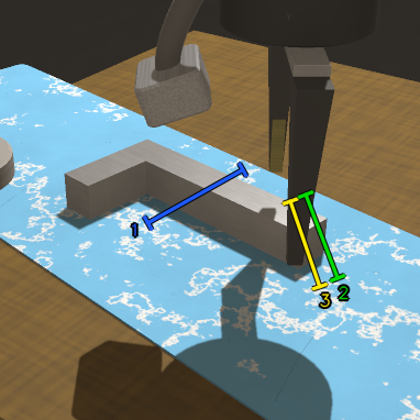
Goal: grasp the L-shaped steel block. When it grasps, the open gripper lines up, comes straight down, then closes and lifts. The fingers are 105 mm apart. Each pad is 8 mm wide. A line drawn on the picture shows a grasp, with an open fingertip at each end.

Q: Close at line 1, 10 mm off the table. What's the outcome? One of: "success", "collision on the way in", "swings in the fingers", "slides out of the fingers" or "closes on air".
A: success
